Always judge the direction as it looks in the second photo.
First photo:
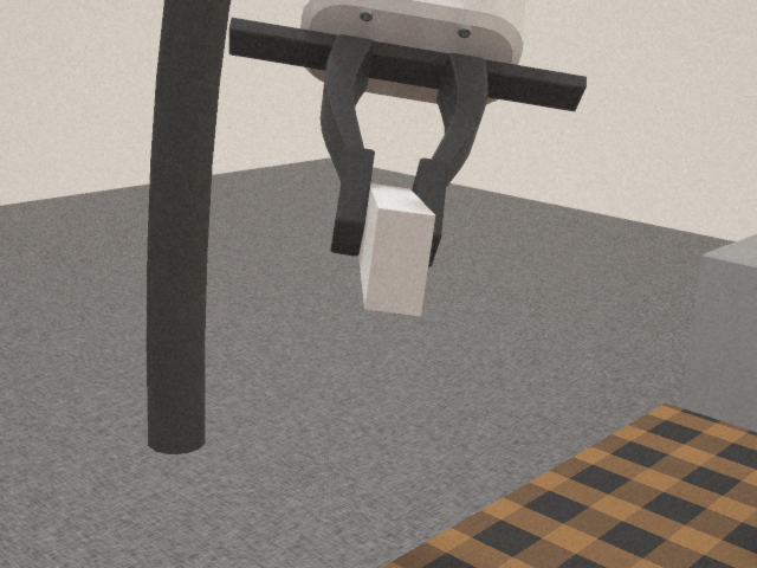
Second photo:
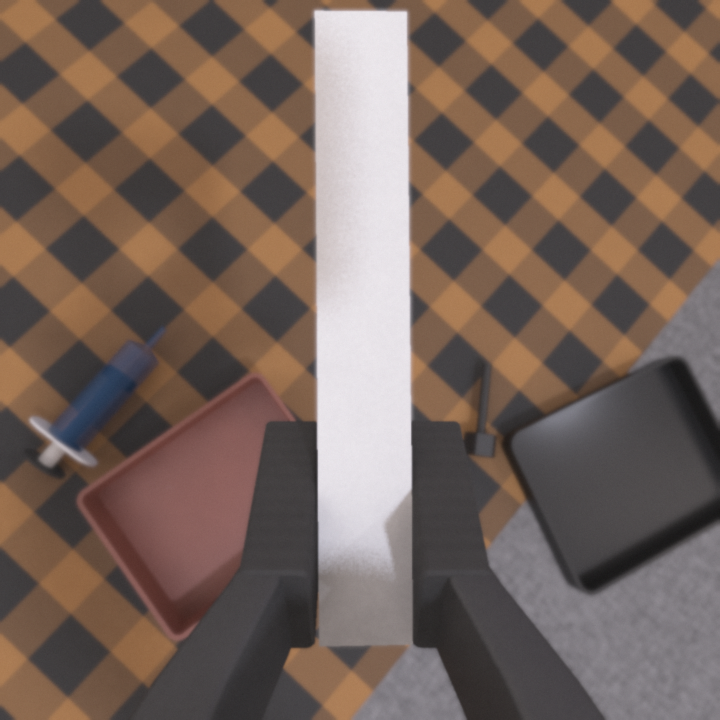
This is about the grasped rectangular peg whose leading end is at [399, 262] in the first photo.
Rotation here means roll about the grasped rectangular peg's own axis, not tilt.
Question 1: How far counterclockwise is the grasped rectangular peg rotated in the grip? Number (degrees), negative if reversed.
-1
